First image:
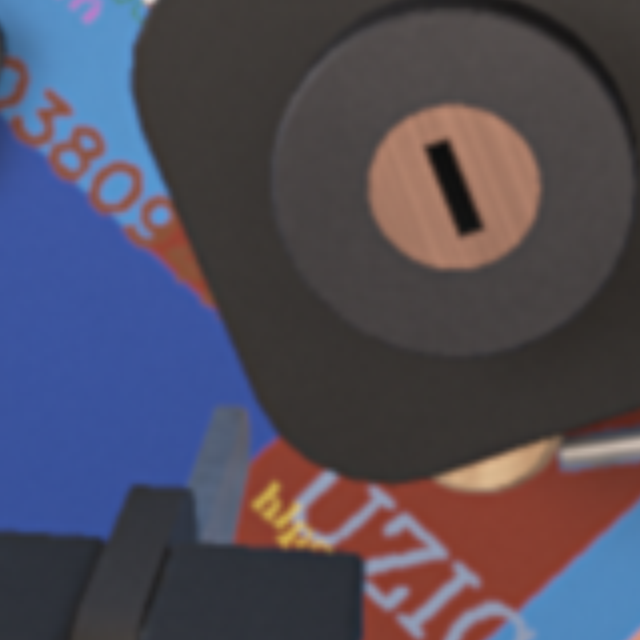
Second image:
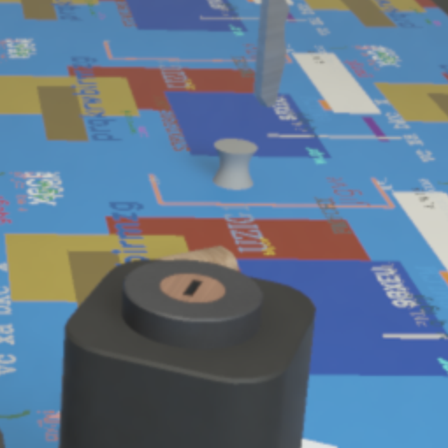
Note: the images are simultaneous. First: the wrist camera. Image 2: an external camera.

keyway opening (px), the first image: (454, 188)
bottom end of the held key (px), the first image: (235, 446)
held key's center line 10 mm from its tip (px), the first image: (214, 509)
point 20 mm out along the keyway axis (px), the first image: (441, 266)
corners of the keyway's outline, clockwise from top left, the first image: (422, 146), (449, 136), (485, 229), (459, 238)
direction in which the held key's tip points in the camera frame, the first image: [0.02, -0.27, 0.96]
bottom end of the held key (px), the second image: (268, 104)
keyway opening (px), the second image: (192, 288)
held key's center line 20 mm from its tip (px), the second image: (275, 11)
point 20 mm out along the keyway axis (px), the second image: (199, 203)
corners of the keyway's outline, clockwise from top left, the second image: (192, 279), (203, 281), (192, 296), (181, 294)
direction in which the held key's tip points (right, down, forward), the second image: [-0.03, 0.95, 0.30]
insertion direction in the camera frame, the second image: [-0.03, 0.95, 0.30]
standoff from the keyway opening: 45 mm
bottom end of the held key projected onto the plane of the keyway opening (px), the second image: (250, 300)
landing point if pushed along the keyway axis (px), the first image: (306, 234)
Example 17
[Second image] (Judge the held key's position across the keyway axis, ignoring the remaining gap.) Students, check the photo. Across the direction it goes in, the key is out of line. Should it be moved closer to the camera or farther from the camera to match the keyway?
Farther
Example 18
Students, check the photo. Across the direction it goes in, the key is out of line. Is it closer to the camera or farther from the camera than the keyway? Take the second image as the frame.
Closer
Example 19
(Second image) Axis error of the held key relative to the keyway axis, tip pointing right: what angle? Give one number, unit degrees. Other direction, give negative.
0
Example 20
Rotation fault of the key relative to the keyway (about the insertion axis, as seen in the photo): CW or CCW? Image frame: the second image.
CW
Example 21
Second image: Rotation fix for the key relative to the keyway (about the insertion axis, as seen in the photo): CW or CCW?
CCW
